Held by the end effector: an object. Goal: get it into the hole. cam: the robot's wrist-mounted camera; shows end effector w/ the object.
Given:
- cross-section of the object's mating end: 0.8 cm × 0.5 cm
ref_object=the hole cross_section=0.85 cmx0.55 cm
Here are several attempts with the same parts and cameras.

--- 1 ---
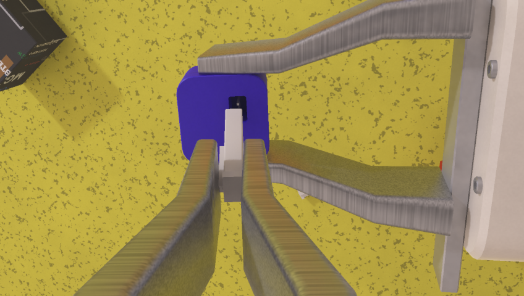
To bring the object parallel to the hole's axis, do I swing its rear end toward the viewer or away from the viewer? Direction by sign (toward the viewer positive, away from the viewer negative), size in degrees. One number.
20
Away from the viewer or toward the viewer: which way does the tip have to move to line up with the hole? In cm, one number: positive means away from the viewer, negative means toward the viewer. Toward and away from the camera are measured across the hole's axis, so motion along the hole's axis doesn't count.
-0.20

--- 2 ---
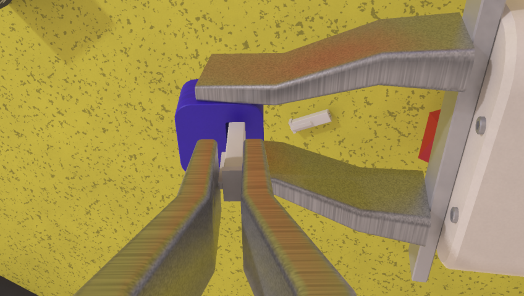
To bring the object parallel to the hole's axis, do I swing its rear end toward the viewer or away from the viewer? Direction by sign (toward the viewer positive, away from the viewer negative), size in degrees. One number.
-7
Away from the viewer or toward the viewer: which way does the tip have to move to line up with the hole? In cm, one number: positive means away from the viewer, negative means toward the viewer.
0.27

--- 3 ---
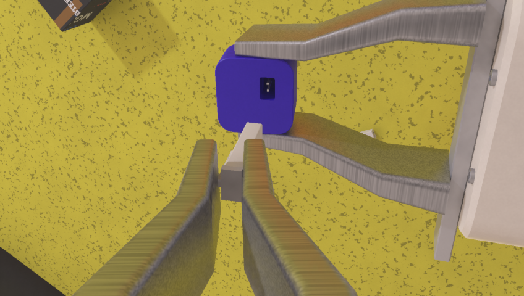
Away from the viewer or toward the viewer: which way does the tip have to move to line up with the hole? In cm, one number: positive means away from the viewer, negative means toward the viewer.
-0.38

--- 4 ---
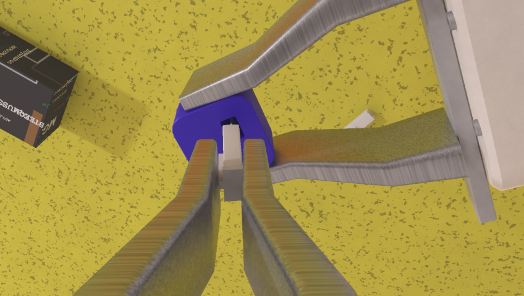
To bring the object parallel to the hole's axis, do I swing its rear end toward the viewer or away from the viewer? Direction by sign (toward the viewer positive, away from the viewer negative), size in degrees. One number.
-1
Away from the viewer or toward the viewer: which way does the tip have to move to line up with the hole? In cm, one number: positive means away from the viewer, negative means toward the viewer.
0.14

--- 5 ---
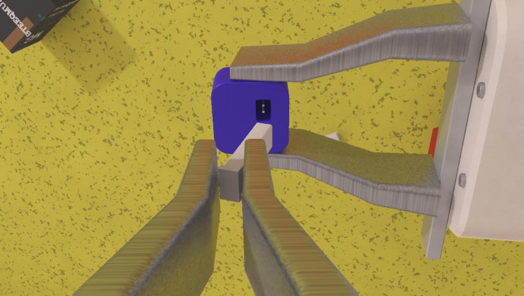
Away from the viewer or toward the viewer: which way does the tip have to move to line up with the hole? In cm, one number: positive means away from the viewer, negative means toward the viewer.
0.48

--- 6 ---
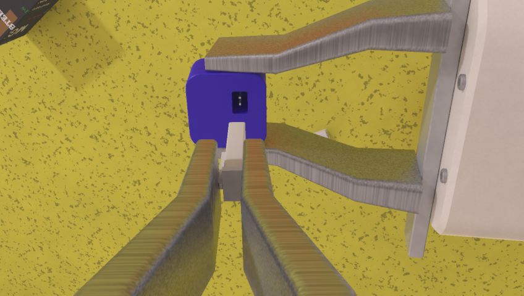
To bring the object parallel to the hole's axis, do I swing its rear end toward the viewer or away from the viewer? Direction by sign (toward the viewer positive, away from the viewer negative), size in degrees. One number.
0
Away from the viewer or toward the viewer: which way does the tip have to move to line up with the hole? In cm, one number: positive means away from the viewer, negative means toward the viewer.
0.00

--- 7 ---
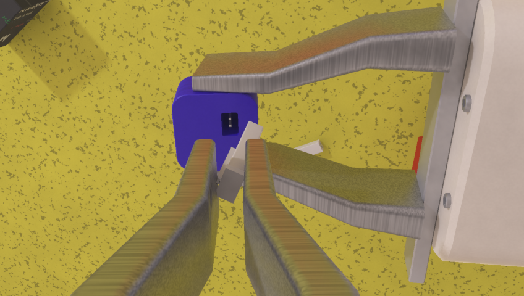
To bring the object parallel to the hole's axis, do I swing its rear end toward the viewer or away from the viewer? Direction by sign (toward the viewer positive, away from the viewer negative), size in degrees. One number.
1
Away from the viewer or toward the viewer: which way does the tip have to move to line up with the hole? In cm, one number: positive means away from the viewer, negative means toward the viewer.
0.20

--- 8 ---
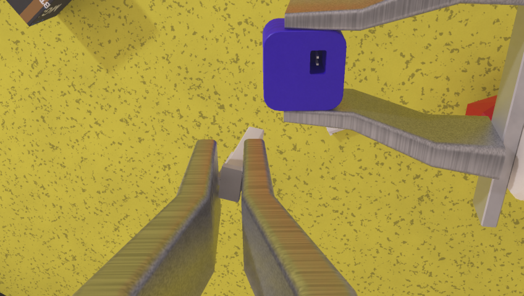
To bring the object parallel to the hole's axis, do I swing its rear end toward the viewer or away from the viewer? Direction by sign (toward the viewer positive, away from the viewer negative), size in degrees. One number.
-6
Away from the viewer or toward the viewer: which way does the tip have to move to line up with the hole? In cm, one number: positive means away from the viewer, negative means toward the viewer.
-1.30
